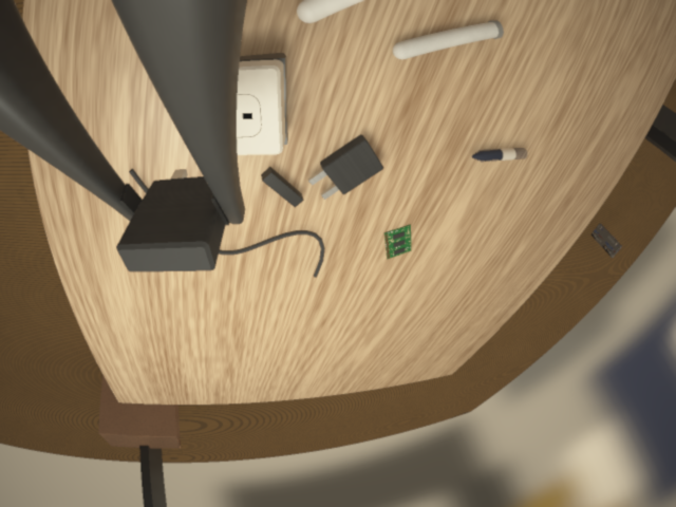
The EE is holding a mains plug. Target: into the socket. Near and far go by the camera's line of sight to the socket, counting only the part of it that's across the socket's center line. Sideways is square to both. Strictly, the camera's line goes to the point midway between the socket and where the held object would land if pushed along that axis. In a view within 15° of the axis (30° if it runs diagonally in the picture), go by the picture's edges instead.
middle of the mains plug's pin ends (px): (201, 170)
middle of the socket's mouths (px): (232, 116)
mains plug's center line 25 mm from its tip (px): (188, 198)
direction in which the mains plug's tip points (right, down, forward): [-0.08, -0.70, 0.71]
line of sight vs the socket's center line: 25°
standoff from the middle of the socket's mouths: 74 mm
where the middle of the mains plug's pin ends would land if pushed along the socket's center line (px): (234, 117)
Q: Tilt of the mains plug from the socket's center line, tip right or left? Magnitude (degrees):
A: 3° left
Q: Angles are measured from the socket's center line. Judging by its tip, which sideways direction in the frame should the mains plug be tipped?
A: Right
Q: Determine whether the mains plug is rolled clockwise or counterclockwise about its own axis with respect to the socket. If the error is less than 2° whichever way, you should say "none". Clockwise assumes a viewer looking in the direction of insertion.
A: none
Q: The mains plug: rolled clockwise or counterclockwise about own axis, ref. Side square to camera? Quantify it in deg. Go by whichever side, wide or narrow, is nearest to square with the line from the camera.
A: 33° counterclockwise
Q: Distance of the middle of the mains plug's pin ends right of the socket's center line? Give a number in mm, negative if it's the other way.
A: 1
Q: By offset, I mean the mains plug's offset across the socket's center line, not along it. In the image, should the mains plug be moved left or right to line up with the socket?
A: Left
